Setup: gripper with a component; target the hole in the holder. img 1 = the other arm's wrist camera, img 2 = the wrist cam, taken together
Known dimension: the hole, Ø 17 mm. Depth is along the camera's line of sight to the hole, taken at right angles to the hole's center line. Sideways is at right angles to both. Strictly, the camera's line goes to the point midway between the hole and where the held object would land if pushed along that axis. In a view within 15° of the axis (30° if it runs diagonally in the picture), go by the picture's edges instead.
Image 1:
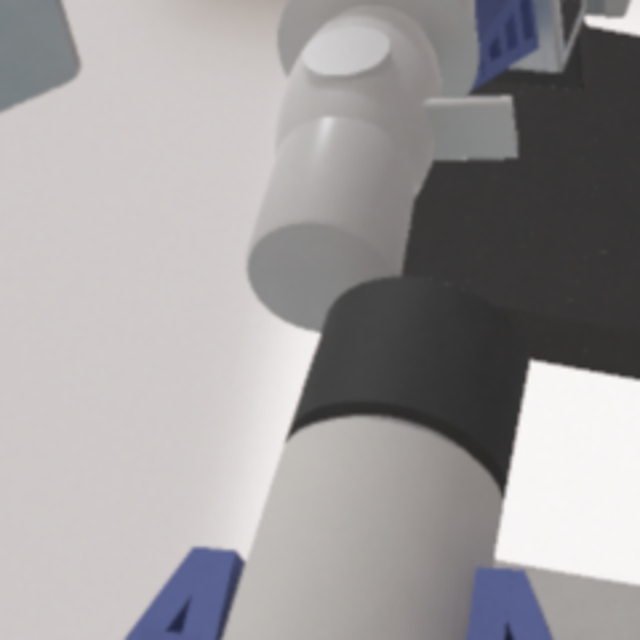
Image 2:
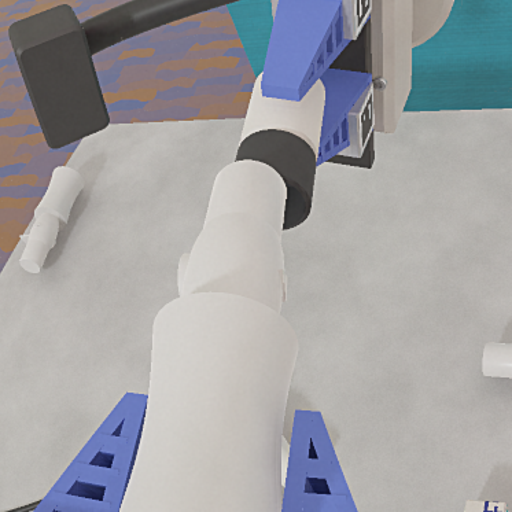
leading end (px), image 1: (320, 280)
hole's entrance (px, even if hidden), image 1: (426, 347)
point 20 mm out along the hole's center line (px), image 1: (465, 202)
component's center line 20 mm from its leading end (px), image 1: (350, 154)
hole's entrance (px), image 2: (268, 204)
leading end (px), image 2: (250, 187)
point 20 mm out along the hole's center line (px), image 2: (256, 274)
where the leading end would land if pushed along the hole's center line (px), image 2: (255, 166)
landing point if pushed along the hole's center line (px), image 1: (302, 329)
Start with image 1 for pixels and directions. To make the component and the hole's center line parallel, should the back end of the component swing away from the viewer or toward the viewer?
toward
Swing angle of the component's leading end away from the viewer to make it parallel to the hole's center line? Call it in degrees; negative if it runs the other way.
5
